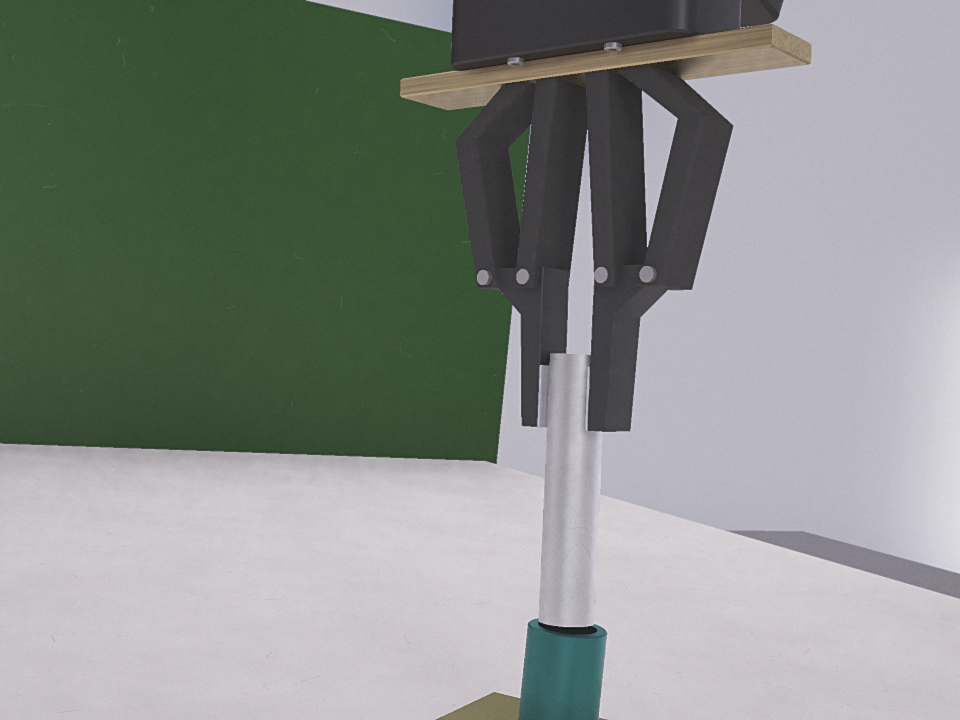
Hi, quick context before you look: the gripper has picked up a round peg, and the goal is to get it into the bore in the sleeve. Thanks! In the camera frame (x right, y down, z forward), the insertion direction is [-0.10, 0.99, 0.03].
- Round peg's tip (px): x=566, y=621
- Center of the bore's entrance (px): x=567, y=626
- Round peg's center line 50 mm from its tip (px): x=573, y=450
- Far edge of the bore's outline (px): x=568, y=620
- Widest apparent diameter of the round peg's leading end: 56 px
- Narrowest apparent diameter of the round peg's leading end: 10 px
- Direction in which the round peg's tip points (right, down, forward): [-0.04, 1.00, -0.02]
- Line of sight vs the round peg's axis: 80°
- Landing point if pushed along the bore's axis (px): x=565, y=627

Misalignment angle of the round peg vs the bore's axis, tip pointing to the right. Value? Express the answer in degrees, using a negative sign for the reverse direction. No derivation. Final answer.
+3

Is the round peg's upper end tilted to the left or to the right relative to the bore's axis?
Left
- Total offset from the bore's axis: 0.8 mm
